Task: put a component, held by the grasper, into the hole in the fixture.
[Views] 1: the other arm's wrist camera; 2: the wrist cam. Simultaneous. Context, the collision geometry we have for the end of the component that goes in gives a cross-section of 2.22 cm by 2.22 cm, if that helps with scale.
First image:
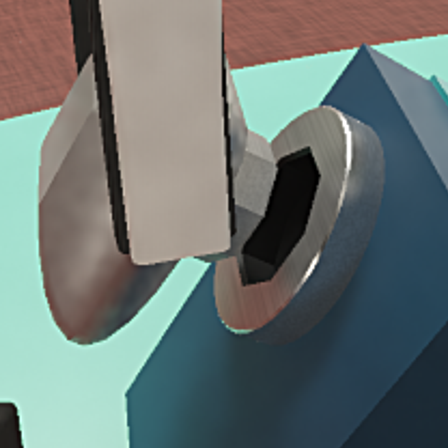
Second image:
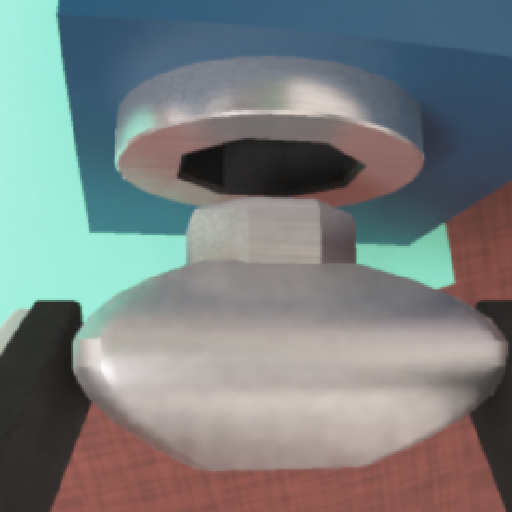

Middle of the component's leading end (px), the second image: [268, 219]

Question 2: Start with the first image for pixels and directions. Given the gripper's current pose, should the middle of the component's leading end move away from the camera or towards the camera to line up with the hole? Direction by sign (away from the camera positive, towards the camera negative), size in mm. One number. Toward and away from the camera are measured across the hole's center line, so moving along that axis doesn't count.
-0.1
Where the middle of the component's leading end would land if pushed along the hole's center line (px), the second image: [268, 171]
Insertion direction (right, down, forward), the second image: [0.00, -0.99, 0.17]
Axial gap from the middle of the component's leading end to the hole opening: 7.0 mm
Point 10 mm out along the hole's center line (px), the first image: [226, 194]
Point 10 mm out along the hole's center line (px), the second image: [269, 240]
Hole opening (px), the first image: [275, 216]
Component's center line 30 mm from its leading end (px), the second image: [271, 439]
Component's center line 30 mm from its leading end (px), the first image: [84, 134]
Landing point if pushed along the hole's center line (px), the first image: [274, 217]
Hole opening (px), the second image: [269, 171]

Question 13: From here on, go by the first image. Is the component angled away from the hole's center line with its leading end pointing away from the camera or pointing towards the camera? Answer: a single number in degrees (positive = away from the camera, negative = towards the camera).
+1
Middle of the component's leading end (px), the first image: [240, 202]

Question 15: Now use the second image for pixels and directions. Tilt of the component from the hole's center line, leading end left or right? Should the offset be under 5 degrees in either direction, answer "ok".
ok

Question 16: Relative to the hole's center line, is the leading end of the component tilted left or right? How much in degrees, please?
Left, 1 degree

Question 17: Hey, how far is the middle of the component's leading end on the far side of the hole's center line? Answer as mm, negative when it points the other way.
+0.3

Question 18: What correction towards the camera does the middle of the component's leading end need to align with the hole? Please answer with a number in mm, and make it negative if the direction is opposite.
+0.3
